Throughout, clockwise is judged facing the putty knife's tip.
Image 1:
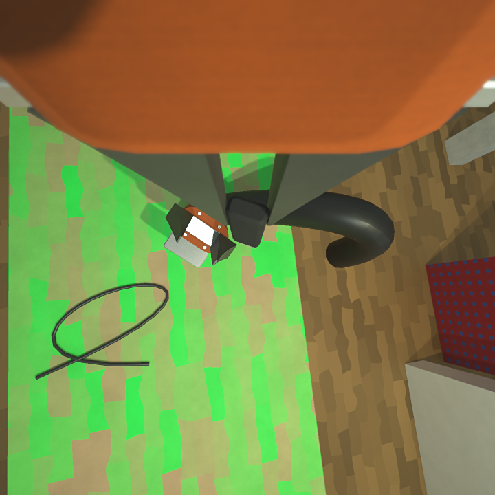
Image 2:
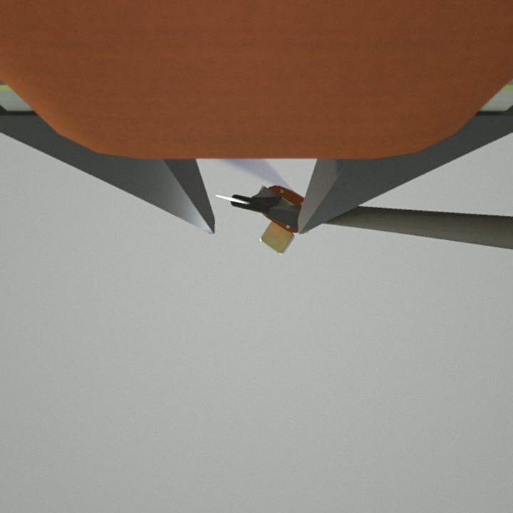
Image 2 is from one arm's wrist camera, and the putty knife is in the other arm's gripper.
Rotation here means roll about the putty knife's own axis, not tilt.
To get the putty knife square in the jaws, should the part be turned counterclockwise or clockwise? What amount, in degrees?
clockwise, 19 degrees

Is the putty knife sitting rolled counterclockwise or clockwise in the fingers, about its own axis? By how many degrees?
counterclockwise, 19 degrees

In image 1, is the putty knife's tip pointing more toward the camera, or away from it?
away
